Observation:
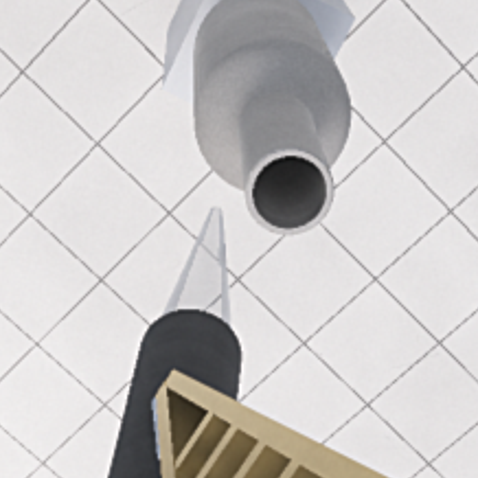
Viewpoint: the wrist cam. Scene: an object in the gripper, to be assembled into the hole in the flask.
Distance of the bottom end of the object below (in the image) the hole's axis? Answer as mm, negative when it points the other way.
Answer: -8.4
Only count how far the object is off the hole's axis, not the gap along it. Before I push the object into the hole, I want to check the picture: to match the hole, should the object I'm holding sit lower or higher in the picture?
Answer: lower
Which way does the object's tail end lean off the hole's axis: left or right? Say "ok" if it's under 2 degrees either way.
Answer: left
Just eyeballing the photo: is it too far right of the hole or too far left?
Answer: It's too far left.
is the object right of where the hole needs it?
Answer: no
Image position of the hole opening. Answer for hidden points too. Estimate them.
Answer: (289, 192)
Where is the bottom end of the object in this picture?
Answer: (215, 213)
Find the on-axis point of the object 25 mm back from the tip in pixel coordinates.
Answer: (204, 275)
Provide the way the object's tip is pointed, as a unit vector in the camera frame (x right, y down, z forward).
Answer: [0.11, -0.52, 0.85]
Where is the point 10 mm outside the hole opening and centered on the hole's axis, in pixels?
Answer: (292, 207)
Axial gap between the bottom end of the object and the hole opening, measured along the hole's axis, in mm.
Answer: 43.5 mm
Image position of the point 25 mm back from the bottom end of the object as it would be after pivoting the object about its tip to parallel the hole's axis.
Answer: (218, 262)
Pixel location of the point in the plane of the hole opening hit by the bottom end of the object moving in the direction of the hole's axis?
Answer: (212, 147)
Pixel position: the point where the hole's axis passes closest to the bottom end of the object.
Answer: (306, 264)
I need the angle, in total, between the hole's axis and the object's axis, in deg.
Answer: 7
